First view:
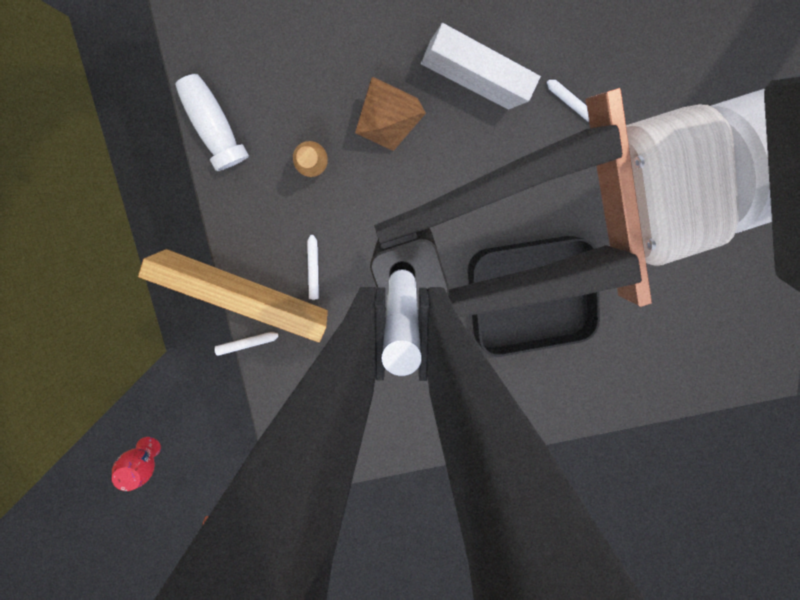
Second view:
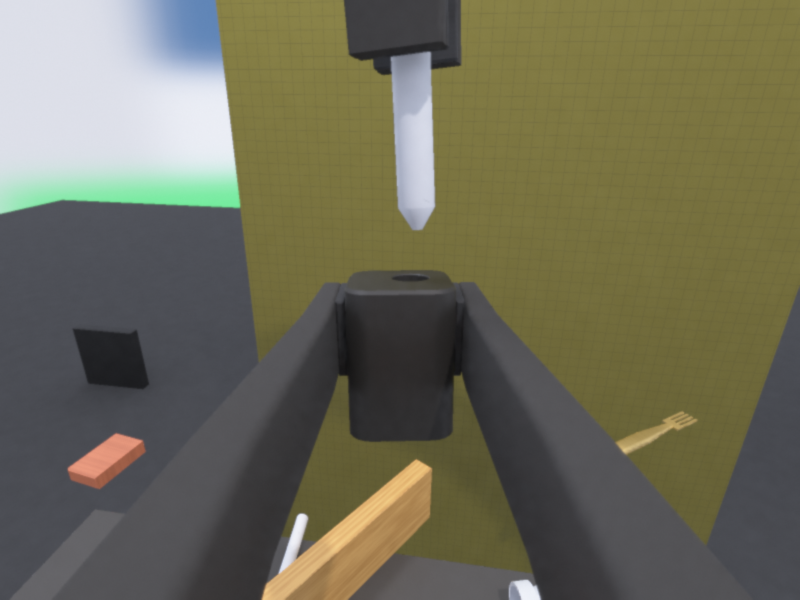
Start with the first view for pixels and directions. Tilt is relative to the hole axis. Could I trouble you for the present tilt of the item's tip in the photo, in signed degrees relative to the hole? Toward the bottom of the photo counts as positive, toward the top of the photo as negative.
-2°
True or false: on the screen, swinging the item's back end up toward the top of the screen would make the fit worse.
False
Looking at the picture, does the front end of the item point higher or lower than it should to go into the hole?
higher
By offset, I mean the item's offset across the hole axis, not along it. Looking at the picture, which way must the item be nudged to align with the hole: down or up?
Down
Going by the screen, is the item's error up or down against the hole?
The error is up on the screen.
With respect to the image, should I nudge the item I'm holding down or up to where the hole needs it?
down
